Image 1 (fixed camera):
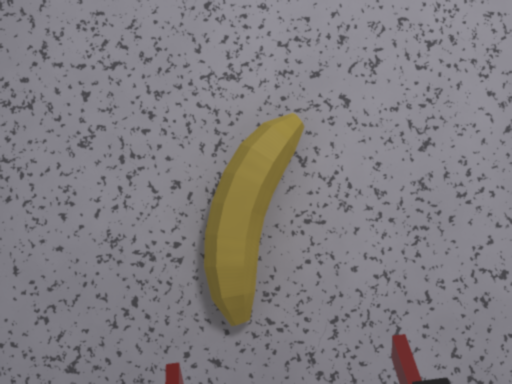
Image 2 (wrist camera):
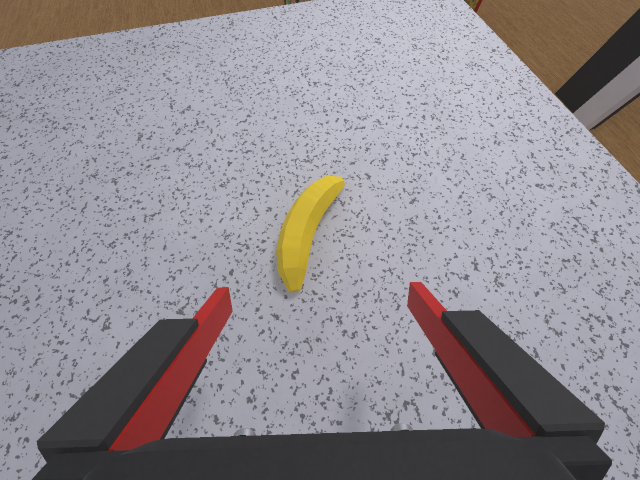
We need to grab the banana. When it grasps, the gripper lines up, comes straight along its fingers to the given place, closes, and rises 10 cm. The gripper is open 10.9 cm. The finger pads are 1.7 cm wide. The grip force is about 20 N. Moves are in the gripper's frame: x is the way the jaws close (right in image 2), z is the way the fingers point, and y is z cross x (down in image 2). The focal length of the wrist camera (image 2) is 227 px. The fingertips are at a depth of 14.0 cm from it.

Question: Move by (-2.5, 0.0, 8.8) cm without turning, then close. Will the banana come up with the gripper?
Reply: Yes

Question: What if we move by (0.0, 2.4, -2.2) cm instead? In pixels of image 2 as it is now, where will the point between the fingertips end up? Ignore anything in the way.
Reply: (321, 354)

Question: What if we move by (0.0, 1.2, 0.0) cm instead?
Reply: (320, 311)

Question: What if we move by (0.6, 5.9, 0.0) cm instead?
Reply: (330, 369)

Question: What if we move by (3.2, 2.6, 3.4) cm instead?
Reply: (360, 299)

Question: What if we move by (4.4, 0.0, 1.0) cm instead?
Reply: (385, 285)

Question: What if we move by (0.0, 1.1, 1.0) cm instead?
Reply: (319, 302)

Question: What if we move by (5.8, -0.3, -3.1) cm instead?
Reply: (438, 322)
